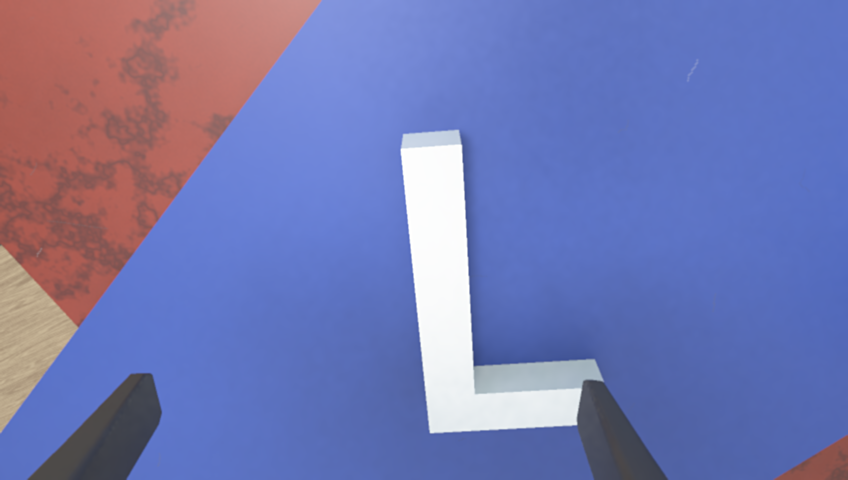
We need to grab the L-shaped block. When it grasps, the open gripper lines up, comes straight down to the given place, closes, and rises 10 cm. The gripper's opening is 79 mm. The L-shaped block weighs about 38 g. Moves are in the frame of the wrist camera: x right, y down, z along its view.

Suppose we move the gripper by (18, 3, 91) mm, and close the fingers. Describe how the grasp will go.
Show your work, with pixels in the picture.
Open fingertips: (330, 332) and (559, 336)
Their height above the table: 11 mm
Way in: clear.
The fingers overlap it by 4 mm from their tips.
Width at the pads: 17 mm
Once gripped, the pads press on it head-on.
Weight: about 38 g
Center of mass: (472, 326), 10 mm horizontally from the middle of where it's gripped
The pads can hold that.
Answer: It's held firmly, and lifts cleanly.

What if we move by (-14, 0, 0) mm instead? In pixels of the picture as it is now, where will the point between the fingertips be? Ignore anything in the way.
(293, 397)

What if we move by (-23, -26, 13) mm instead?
(263, 256)

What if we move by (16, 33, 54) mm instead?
(442, 460)

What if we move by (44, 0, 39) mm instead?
(555, 355)

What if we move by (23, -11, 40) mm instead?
(472, 312)

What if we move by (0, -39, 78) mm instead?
(391, 211)

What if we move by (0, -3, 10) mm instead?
(373, 368)
